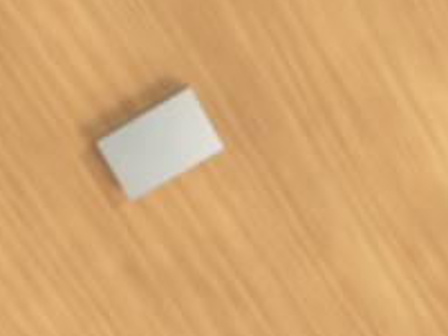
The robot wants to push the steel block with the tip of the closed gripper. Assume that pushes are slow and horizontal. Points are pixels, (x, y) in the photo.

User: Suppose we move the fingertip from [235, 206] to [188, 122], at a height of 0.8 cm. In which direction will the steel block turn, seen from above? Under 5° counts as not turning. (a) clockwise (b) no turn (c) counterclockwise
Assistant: c
